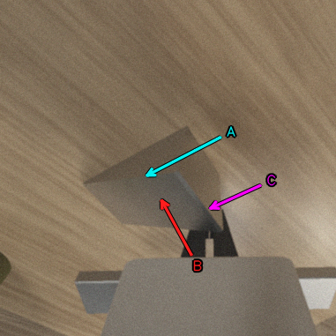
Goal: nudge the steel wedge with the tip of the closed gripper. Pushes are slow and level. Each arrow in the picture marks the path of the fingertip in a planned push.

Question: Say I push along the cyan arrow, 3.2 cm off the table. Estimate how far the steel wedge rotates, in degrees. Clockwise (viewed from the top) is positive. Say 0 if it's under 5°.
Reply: -34
